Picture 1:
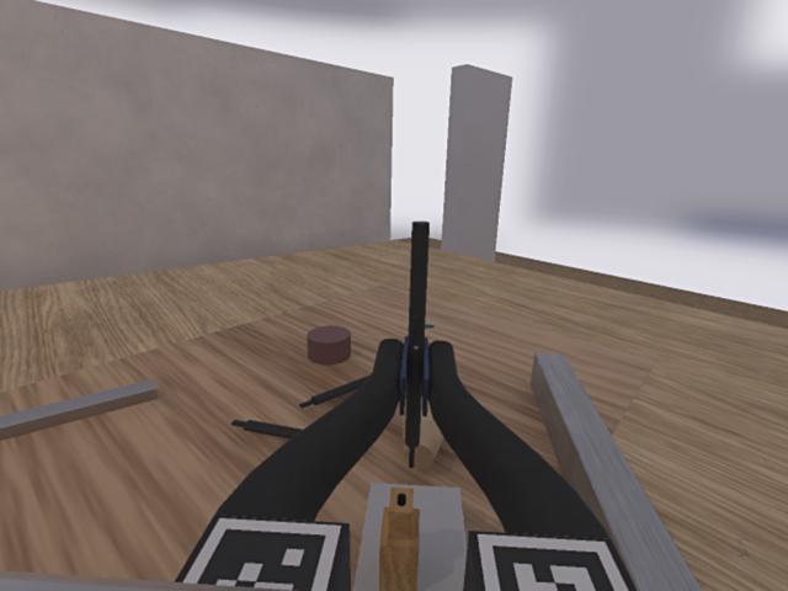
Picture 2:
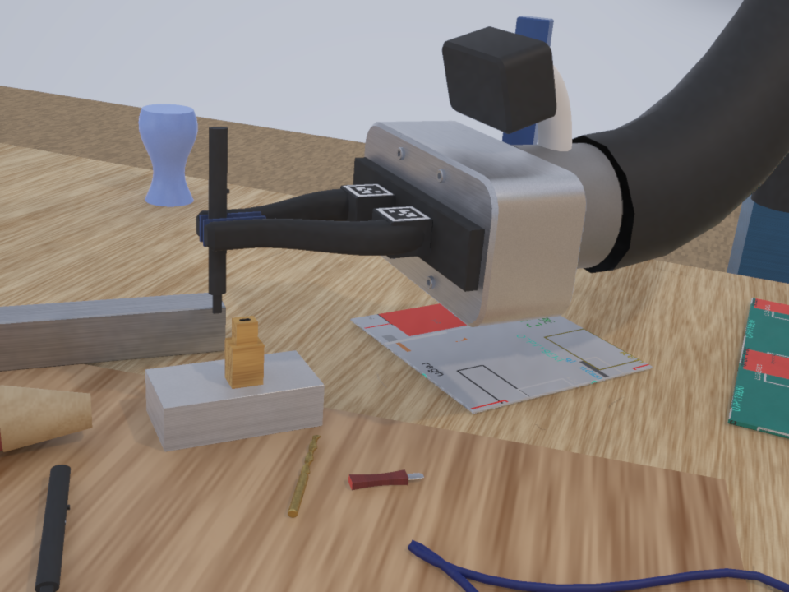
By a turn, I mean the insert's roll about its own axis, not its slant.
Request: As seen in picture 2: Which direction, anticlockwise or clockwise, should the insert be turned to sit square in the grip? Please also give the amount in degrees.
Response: 0 degrees

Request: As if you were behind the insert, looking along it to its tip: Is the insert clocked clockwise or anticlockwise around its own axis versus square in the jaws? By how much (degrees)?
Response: 0 degrees

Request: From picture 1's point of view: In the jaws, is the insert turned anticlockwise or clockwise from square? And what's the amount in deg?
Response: 0 degrees
